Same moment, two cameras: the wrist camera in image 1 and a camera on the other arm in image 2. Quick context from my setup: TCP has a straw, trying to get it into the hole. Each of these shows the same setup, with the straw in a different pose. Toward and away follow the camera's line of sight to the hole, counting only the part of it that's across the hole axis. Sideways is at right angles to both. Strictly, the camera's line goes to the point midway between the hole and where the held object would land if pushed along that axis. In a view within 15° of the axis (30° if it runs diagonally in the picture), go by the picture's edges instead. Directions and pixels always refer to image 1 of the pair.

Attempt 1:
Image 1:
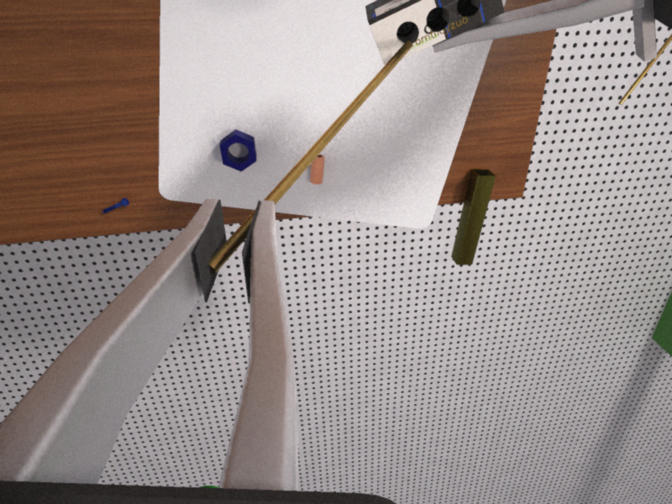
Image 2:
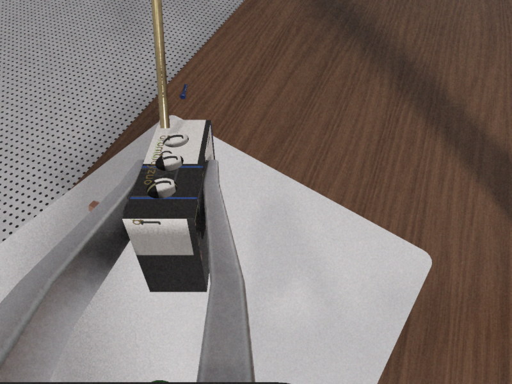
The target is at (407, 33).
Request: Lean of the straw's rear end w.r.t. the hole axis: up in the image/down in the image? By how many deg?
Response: down, 12 degrees

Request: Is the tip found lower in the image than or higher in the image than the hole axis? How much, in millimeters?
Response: lower, 4.4 mm

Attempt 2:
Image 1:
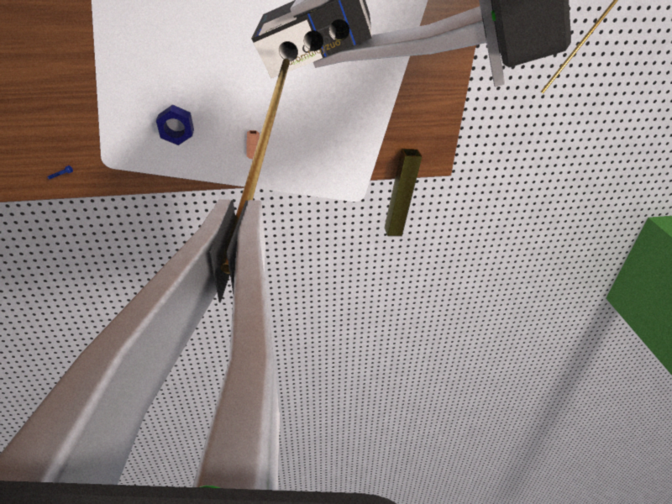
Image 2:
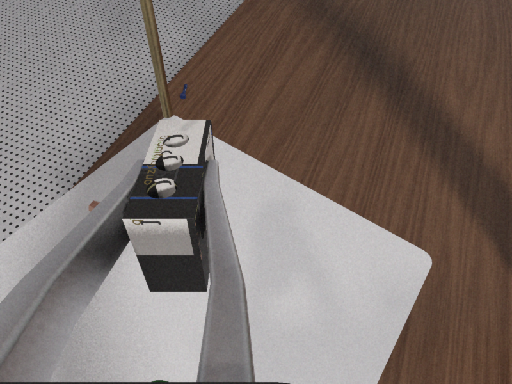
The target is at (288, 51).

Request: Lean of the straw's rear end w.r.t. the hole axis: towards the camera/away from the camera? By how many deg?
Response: 0 degrees

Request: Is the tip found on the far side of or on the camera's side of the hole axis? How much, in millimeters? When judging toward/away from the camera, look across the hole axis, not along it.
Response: far side, 1.5 mm

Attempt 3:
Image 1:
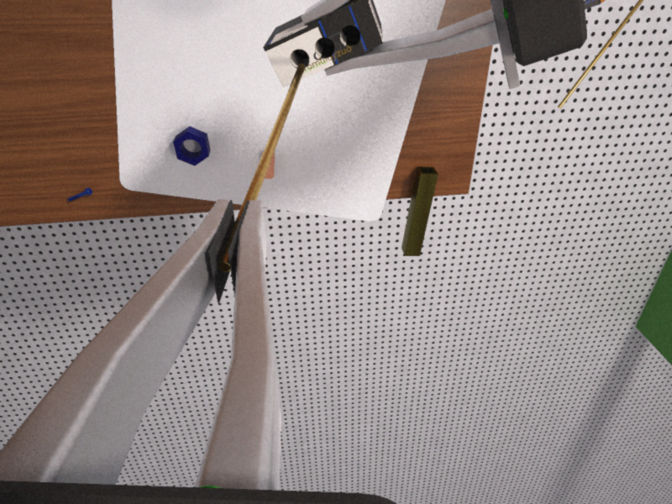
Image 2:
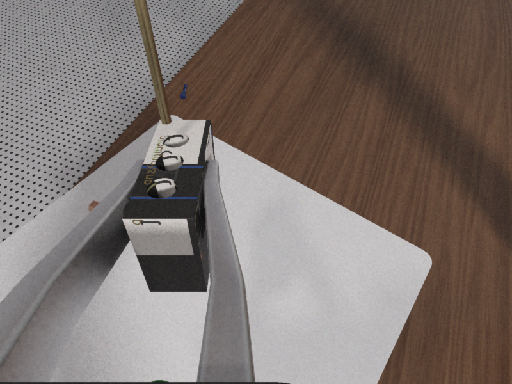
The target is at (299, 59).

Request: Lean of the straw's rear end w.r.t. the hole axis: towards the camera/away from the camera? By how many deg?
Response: away, 3 degrees

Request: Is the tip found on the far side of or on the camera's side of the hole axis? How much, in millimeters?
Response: far side, 0.4 mm

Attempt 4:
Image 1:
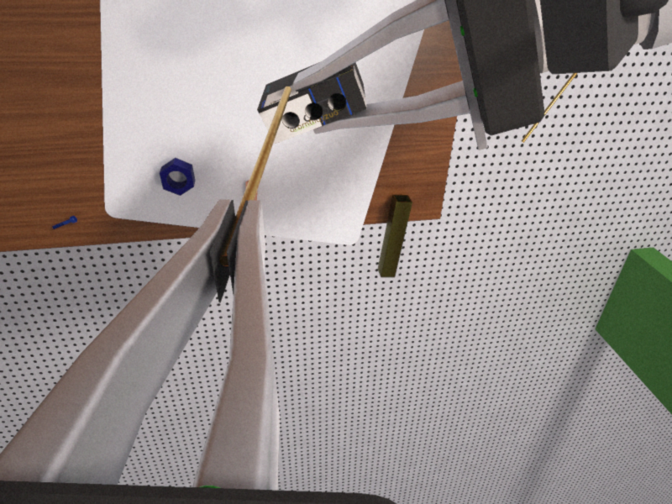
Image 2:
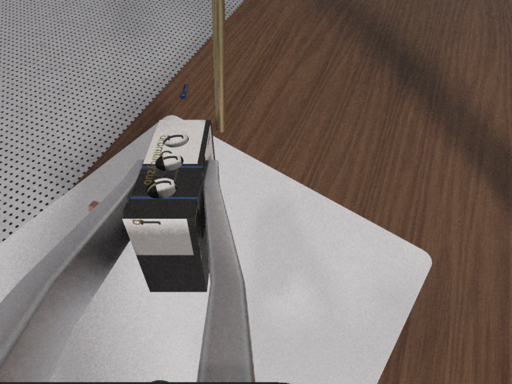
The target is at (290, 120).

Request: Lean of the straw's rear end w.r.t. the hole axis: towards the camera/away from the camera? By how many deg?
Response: towards, 2 degrees

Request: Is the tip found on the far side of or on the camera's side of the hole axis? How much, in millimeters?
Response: camera's side, 22.5 mm
